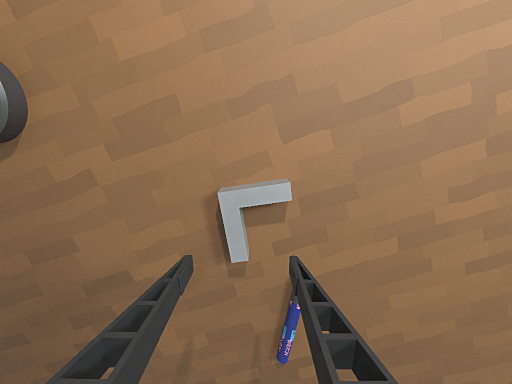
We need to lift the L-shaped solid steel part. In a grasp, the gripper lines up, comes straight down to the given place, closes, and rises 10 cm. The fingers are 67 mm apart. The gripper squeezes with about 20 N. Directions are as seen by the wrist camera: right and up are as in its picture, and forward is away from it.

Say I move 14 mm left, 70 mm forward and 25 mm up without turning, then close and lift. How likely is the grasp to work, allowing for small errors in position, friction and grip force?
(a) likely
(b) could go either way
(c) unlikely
c

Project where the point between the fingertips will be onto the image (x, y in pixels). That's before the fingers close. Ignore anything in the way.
[232, 215]

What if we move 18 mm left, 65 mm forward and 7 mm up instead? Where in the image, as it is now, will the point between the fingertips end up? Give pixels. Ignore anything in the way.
[228, 233]

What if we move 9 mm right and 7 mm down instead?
[253, 273]
